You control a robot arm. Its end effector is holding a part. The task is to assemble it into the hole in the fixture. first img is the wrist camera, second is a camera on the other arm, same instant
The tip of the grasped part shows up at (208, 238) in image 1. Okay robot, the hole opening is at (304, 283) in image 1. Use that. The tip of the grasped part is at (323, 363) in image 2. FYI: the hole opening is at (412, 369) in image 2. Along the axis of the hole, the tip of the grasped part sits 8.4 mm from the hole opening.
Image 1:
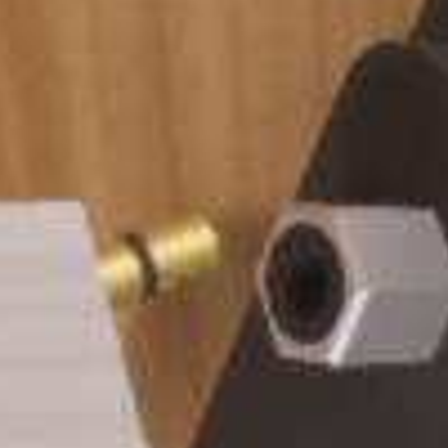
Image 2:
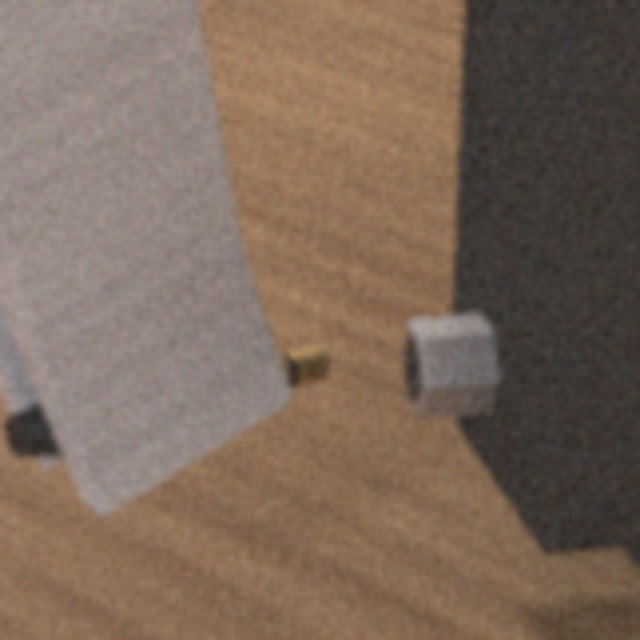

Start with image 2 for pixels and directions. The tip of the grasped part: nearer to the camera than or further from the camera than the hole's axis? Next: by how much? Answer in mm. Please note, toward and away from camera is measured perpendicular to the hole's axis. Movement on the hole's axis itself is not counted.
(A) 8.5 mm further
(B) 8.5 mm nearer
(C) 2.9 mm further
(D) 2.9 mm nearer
C
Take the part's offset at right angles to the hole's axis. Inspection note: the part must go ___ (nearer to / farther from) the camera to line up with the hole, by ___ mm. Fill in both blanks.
Nearer to, 2.9 mm
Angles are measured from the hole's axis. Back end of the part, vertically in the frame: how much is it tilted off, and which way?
7.5°, down
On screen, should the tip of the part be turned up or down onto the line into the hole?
down
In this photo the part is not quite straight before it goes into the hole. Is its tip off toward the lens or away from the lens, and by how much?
Away from the lens, 20.1°
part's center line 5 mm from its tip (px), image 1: (129, 268)
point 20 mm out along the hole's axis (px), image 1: (11, 288)
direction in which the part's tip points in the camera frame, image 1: [0.88, -0.25, 0.40]
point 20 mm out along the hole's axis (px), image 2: (218, 384)
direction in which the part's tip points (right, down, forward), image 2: [0.82, -0.22, 0.53]
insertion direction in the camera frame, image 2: [0.97, -0.09, 0.22]
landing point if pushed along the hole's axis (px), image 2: (404, 356)
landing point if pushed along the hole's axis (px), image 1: (324, 238)
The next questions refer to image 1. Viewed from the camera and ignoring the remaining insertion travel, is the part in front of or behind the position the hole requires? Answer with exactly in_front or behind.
in_front
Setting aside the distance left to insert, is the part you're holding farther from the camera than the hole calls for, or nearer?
Nearer
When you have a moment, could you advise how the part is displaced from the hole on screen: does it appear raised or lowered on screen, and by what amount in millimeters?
Raised, 2.5 mm
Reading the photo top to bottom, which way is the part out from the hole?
Toward the top
